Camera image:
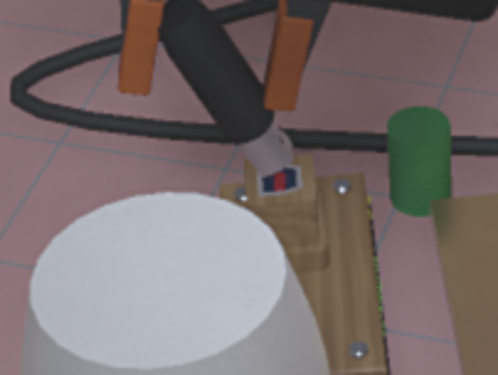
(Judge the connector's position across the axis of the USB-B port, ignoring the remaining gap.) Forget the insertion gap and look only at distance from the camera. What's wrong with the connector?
Too close to the camera.
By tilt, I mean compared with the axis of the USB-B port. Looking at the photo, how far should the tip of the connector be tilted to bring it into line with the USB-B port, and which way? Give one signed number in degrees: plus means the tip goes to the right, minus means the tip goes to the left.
-22.9°
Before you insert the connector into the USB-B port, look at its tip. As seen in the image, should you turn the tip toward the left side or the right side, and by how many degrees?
The left side, 22.9 degrees
